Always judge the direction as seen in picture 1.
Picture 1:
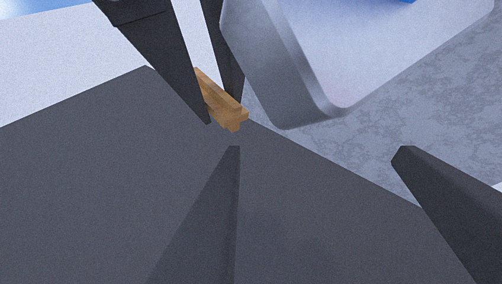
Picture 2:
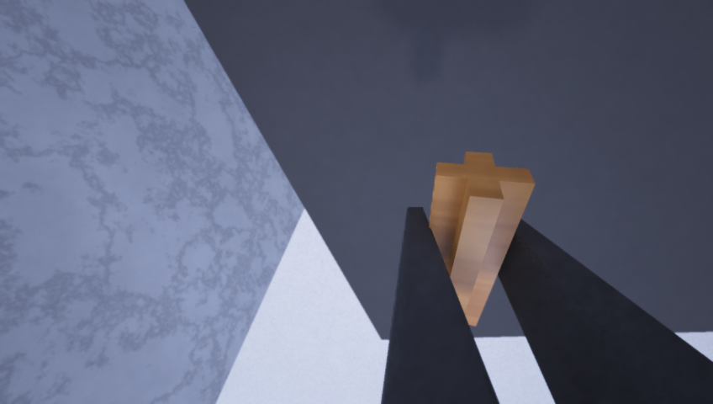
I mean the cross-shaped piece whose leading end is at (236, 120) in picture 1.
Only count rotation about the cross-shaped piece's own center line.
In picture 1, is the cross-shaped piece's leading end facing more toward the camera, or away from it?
toward
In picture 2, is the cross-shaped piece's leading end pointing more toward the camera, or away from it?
toward
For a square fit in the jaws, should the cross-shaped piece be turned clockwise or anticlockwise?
anticlockwise
